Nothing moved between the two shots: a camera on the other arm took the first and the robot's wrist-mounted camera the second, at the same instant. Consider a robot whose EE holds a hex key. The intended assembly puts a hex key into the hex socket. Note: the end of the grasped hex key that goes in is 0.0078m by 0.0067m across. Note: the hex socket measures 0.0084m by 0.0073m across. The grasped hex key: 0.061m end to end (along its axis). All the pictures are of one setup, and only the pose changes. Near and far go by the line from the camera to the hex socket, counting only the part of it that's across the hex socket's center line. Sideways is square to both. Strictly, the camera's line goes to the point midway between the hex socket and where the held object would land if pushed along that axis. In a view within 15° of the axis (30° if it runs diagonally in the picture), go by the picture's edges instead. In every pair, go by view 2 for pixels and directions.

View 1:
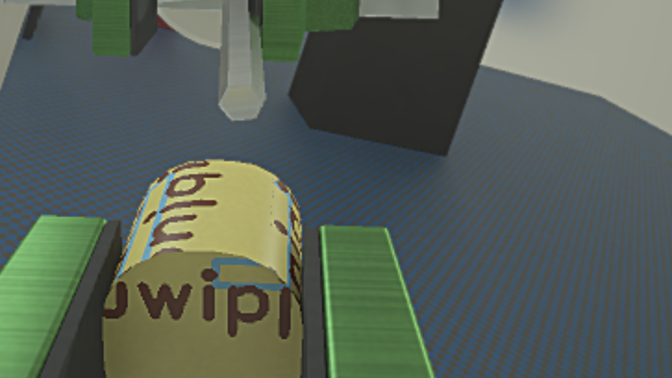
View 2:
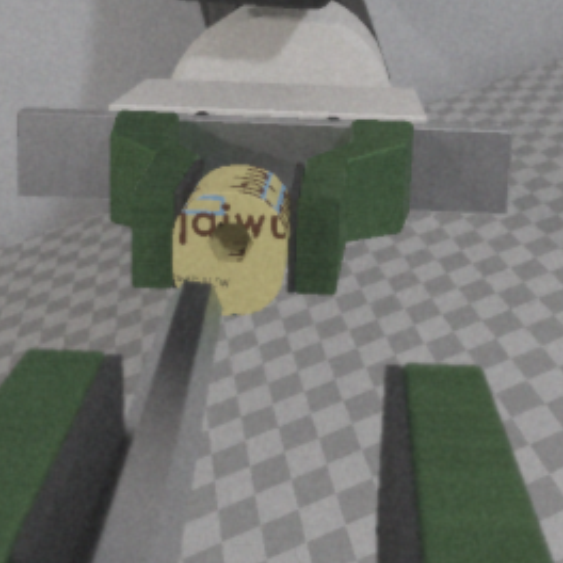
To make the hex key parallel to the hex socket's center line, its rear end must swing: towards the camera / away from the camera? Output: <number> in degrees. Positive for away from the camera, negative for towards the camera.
6
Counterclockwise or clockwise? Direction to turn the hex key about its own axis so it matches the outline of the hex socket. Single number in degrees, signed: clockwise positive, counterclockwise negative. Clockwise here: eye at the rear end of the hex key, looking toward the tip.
-7
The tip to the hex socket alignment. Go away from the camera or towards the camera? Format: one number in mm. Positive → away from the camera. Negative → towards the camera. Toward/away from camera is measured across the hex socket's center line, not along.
2.0
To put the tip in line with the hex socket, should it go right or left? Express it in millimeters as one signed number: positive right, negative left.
1.5
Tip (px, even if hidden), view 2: (195, 303)
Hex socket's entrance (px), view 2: (230, 242)
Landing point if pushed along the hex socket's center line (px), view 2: (226, 229)

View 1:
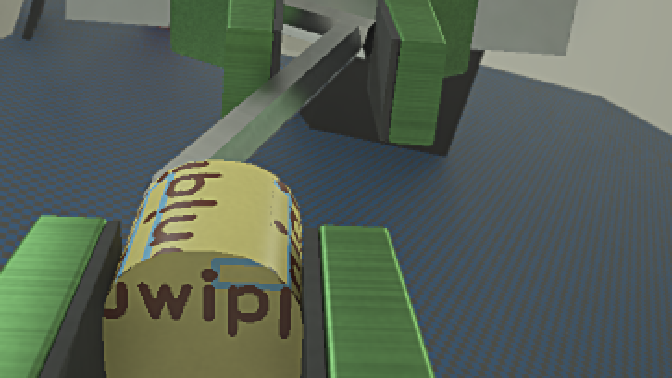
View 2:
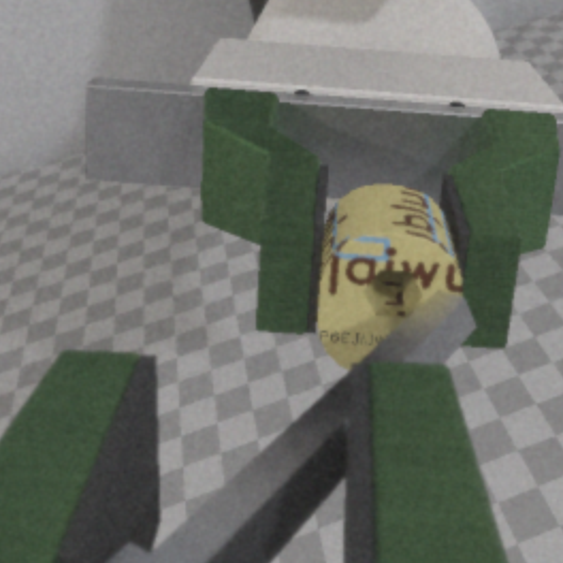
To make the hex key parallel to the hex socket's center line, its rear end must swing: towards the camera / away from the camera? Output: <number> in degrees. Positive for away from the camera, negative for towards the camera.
14
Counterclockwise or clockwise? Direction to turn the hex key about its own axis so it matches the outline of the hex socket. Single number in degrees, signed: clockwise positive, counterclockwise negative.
2
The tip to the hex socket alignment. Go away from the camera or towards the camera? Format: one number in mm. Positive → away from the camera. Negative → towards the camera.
-2.0
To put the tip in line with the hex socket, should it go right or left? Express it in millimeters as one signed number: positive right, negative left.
-7.3
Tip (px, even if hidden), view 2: (450, 316)
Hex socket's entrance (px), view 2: (393, 293)
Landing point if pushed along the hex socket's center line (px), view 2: (446, 299)

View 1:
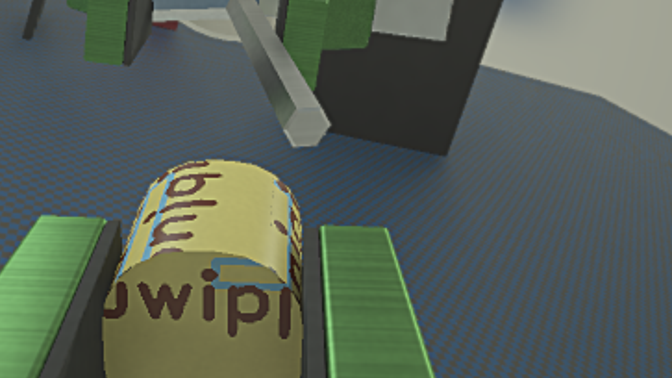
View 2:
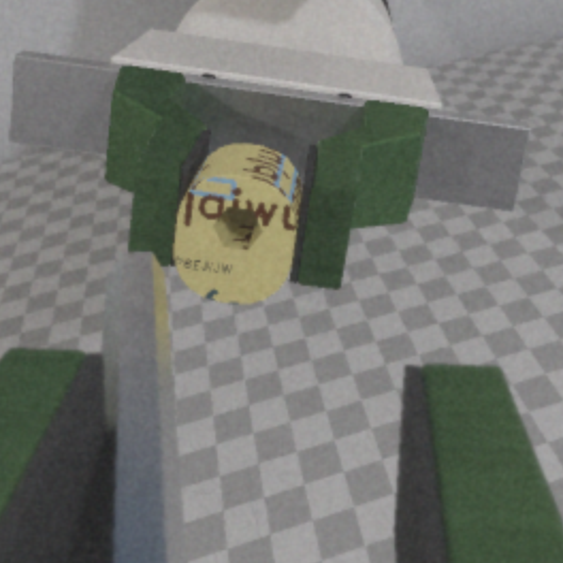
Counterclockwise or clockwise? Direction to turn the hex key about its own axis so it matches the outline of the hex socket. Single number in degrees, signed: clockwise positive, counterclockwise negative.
2
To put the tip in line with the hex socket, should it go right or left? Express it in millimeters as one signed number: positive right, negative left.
11.5
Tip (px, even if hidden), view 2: (136, 273)
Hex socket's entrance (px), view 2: (237, 228)
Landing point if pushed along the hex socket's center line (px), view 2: (171, 209)
